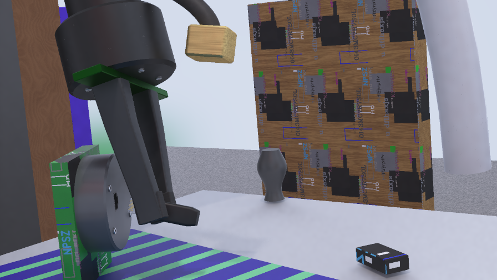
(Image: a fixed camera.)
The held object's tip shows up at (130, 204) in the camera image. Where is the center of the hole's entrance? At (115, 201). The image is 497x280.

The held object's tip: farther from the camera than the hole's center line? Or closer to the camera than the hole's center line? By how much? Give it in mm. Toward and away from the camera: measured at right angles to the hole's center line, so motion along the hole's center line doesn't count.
Can't tell exactly from this view: somewhere between 6.0 mm closer and 6.0 mm farther. I'd look again from closer, or from another side.
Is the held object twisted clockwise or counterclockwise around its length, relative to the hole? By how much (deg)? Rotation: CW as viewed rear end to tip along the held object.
Unclear from this view: somewhere between 30° clockwise and 0°. A closer look or another angle would help.
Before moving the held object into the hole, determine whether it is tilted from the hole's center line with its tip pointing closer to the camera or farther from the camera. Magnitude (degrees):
farther, 2°
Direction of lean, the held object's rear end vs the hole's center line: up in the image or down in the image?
down
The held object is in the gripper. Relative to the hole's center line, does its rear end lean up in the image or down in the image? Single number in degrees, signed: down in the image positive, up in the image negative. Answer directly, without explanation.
+14
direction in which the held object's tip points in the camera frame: [-0.97, -0.18, 0.14]
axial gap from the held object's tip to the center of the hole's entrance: 10.2 mm
